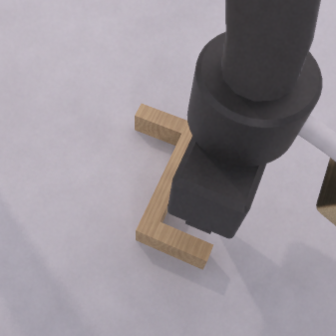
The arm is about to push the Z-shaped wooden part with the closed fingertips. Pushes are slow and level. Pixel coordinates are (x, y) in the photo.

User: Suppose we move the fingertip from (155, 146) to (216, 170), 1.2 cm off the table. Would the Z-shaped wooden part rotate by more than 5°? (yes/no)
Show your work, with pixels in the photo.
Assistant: In the photo, it goes mostly right.
The center of mass is at (170, 181).
The push's line passes above the center of mass.
Pushing right, above the center of mass, turns it clockwise.
Answer: yes
